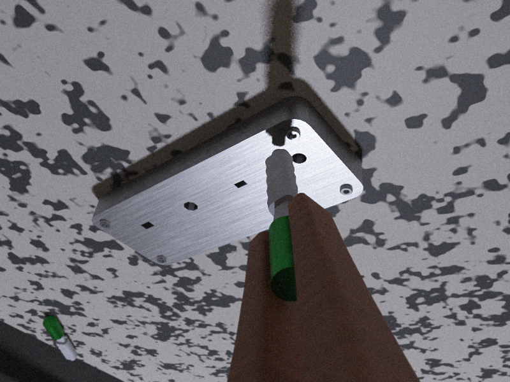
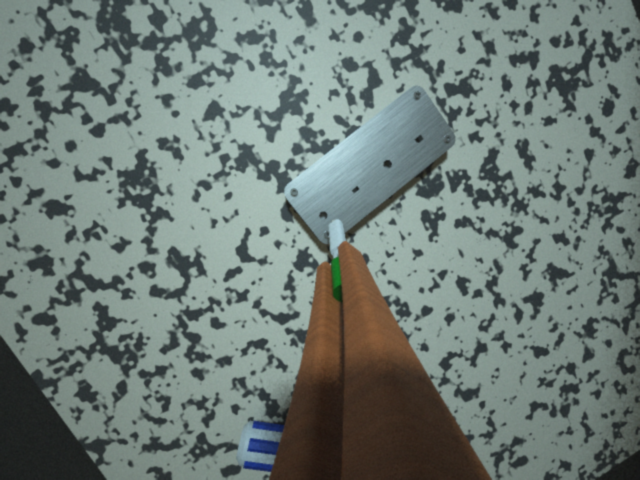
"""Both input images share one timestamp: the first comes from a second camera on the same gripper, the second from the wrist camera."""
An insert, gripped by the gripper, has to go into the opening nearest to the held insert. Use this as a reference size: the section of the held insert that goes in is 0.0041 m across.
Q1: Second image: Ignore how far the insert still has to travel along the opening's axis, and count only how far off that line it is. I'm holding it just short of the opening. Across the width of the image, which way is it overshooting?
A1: To the right.
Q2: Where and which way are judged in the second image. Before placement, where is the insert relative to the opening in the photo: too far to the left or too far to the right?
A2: It's too far to the right.
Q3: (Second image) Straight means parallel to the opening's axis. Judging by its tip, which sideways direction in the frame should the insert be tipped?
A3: Left
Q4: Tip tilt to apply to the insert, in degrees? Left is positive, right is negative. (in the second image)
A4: +5°
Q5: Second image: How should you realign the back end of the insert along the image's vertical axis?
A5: Tilt it up
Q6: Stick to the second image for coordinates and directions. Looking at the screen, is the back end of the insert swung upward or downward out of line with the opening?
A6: downward
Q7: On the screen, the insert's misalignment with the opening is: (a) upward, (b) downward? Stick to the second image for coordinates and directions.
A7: (b) downward
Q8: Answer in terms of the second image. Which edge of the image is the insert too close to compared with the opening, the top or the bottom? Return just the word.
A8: bottom
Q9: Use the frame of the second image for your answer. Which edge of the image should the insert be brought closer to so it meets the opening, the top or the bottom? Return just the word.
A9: top
